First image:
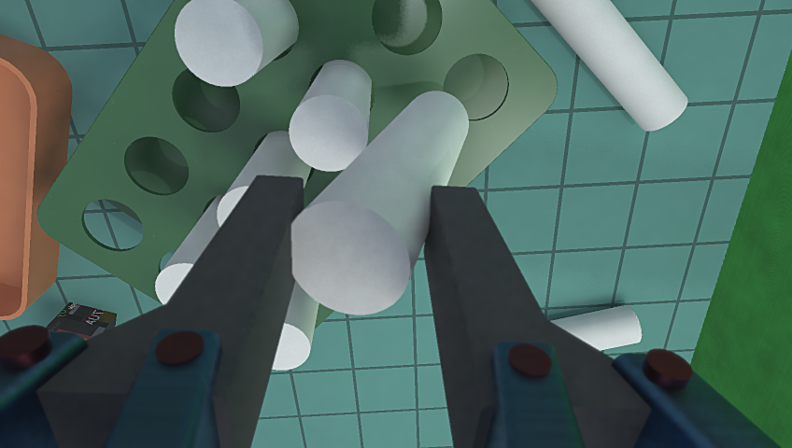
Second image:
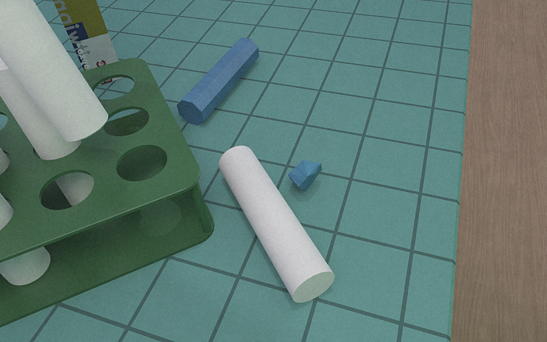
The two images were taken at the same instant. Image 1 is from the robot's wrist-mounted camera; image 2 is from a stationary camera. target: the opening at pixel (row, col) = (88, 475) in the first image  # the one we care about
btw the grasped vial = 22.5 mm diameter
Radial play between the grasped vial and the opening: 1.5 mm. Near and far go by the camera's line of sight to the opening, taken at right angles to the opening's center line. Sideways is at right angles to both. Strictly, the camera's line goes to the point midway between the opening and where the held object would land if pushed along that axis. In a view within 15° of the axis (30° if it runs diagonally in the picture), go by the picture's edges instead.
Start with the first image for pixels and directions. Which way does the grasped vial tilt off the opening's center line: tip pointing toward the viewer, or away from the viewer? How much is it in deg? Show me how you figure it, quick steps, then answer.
Tip at (436, 123)
50 mm back along its center line: (404, 171)
If it were straight, that would be at (457, 177)
The difference has a component of 30.1 px toward the viewer
At about 3.67 px/mm, that's 30.1 / 3.67 = 8.2 mm
Its rear end leans asin(8.2 / 50) = 9° that way, so its tip points away from the viewer
Answer: 9 degrees away
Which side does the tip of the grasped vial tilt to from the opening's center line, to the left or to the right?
Right
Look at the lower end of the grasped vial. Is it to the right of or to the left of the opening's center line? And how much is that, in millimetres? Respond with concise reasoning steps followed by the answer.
Tip at (436, 123), opening at (475, 88)
Gap along the axis ≈ 23.9 mm
Pushed straight in, it lands at (429, 106)
Its miss has a component of 48.8 px to the left
Scale that way ≈ 2.65 px/mm
Offset = 48.8 / 2.65 = 18.4 mm
Answer: 18.4 mm left
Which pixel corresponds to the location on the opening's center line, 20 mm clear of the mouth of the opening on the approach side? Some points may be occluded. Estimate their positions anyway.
(486, 100)
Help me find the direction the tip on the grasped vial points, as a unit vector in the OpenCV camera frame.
[0.24, -0.43, 0.87]
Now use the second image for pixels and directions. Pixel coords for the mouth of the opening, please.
(141, 162)
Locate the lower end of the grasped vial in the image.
(86, 127)
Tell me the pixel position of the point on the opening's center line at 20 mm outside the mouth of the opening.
(129, 132)
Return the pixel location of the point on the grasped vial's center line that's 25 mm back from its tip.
(53, 81)
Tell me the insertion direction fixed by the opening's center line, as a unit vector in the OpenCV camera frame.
[0.06, 0.68, 0.73]
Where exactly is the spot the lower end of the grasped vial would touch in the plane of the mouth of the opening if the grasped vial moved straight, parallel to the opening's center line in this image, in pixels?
(104, 163)
